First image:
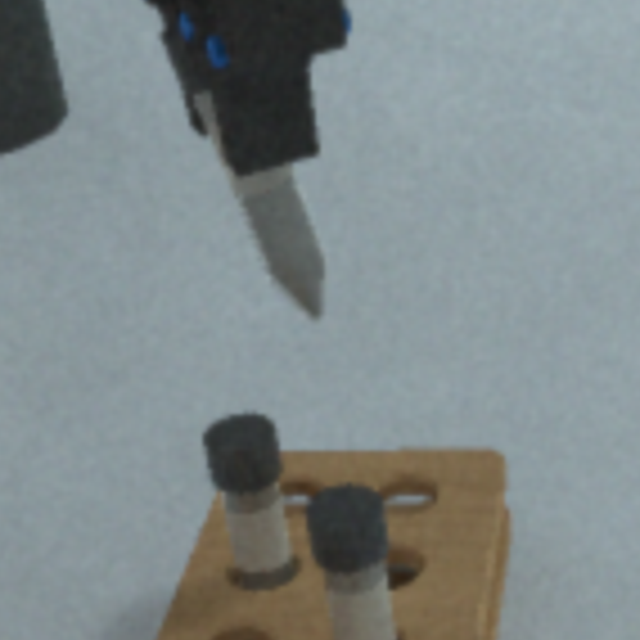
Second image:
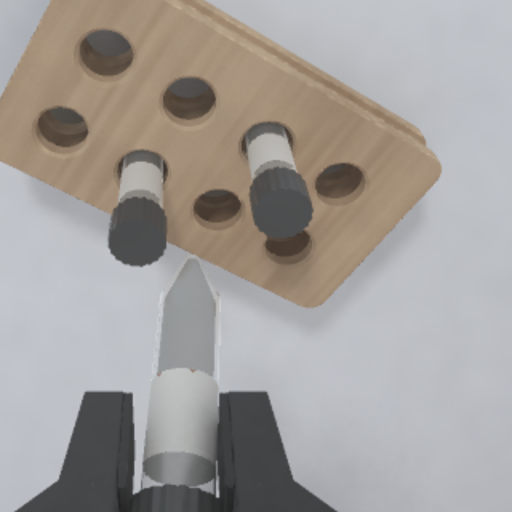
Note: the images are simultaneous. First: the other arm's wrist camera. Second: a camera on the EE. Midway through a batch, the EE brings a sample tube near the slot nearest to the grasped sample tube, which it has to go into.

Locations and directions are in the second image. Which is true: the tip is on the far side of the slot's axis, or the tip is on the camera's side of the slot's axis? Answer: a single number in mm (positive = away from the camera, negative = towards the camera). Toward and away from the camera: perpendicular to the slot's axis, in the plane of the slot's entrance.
6

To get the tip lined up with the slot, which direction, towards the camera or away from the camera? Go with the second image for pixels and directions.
towards

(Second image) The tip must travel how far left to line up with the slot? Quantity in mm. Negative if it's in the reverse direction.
-1

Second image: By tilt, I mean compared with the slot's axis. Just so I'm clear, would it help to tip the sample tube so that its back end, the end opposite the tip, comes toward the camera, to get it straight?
Yes

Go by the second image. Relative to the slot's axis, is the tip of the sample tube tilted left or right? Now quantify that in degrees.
right, 4°

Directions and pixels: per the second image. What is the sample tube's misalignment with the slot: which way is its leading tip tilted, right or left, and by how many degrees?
Right, 4 degrees
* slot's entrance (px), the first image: [386, 566]
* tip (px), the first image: [318, 318]
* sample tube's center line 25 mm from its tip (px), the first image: [271, 199]
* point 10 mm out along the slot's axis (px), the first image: [380, 526]
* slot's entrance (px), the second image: [189, 104]
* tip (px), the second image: [192, 259]
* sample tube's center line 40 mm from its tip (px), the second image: [180, 449]
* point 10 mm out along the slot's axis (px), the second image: [190, 120]
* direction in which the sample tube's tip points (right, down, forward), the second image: [0.07, -0.67, 0.74]
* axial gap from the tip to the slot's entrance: 59 mm
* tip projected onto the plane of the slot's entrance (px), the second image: [188, 124]
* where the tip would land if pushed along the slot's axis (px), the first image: [358, 575]
